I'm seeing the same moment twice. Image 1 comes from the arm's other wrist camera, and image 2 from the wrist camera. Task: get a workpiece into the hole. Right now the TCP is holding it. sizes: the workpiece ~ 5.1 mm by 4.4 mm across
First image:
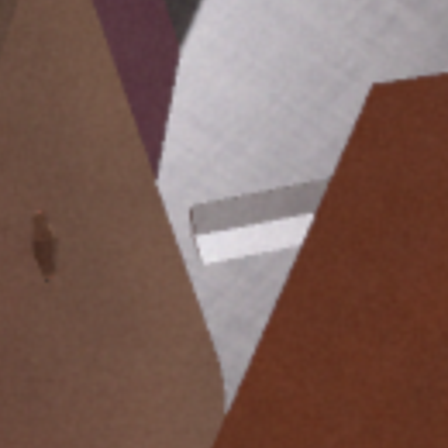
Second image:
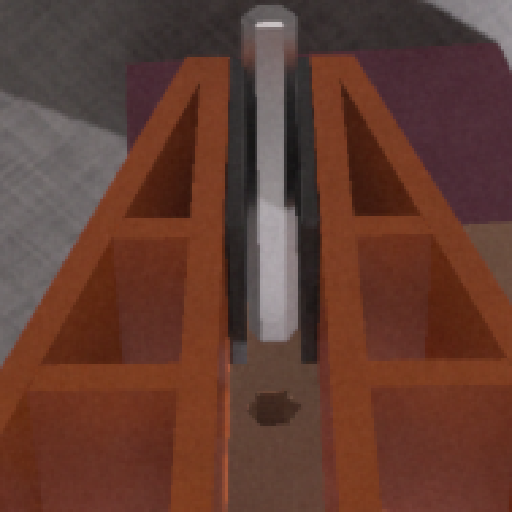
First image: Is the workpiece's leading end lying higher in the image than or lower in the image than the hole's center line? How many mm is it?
0.9 mm lower
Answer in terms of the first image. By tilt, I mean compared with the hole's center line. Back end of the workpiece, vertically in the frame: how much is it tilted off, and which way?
3°, up
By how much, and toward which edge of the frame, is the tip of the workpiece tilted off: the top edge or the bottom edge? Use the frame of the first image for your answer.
3° toward the bottom edge
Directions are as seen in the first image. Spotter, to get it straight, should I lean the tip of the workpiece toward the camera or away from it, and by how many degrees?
Away from the camera, 4°
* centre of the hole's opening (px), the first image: (45, 245)
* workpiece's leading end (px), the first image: (196, 234)
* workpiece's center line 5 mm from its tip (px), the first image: (261, 221)
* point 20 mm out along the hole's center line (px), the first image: (298, 207)
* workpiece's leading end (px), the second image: (273, 330)
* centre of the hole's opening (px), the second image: (272, 407)
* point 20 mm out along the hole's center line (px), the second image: (270, 262)
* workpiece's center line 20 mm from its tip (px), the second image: (271, 162)
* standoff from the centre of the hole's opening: 12.1 mm
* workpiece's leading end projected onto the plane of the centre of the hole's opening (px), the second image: (274, 416)
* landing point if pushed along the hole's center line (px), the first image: (42, 257)
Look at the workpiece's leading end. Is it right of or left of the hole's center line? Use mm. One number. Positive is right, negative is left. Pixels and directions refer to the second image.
0.2
